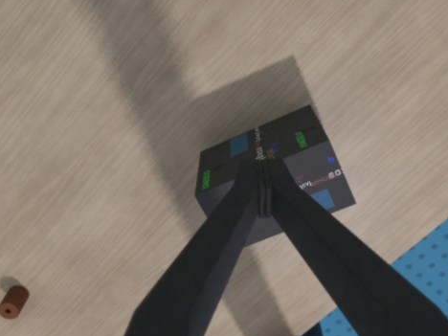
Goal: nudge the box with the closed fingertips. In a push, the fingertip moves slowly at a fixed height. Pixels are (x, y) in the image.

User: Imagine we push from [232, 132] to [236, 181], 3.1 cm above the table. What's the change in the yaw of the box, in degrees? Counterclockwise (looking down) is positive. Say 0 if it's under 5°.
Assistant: 31
